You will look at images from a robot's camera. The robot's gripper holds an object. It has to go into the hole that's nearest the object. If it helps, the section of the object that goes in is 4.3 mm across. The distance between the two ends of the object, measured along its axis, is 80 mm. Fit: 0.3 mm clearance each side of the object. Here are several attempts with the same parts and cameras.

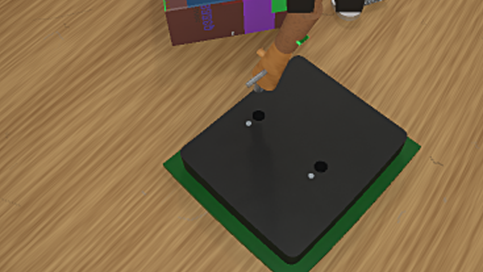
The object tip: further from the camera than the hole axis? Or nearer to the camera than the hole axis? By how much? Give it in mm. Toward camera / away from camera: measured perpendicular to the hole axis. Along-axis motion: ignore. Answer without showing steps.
further, 5.7 mm
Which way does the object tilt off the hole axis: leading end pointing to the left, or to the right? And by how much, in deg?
left, 13.5°

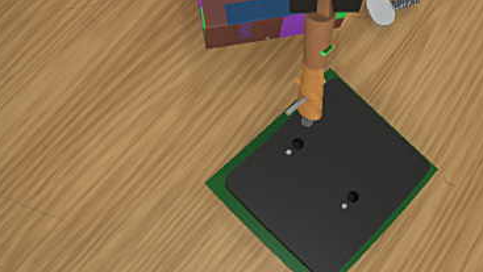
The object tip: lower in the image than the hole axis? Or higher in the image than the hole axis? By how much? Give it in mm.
higher, 3.5 mm
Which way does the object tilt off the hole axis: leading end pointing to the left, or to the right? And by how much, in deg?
right, 4.5°

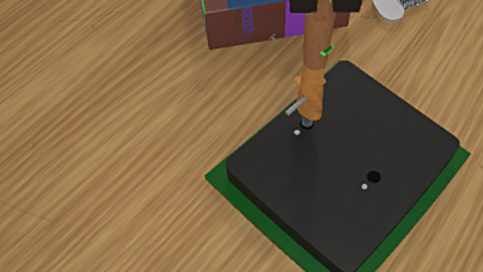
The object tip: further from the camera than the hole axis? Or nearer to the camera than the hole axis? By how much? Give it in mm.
0.0 mm
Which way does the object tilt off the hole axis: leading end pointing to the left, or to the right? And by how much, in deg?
0.0°

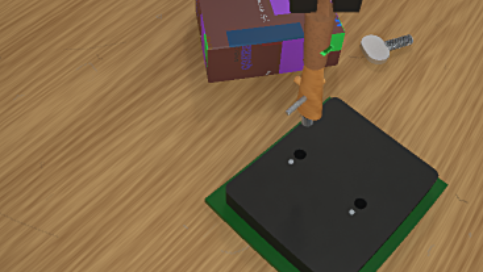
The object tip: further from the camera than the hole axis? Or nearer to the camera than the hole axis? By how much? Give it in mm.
nearer, 0.1 mm
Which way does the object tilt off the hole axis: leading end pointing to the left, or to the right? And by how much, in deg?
right, 2.5°

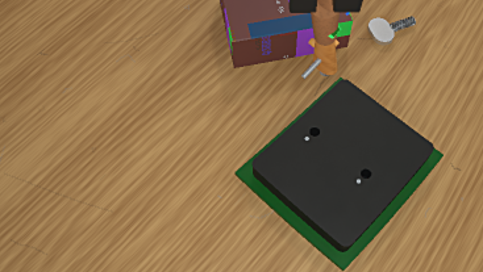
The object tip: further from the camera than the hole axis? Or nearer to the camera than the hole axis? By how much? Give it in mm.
nearer, 0.2 mm
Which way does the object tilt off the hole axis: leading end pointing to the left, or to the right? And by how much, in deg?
right, 2.8°

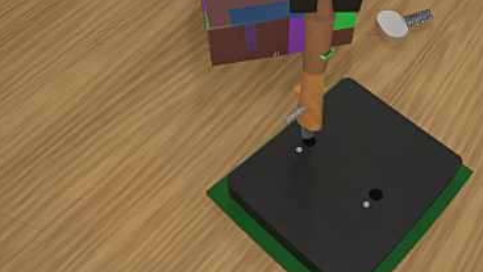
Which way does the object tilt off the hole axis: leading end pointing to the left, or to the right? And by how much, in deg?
right, 0.3°

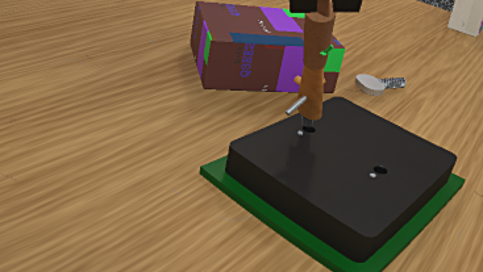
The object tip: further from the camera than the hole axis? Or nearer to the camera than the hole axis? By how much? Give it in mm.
nearer, 0.5 mm
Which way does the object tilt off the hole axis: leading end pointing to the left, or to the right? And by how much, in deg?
right, 3.4°

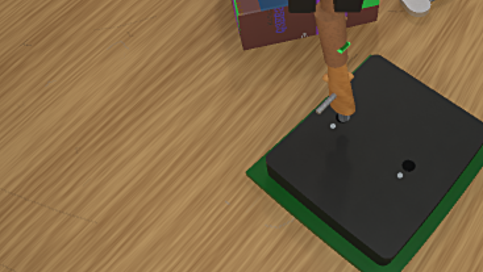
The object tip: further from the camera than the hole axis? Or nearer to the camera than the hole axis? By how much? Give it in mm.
nearer, 3.6 mm
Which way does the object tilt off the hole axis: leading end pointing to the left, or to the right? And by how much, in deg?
right, 6.6°
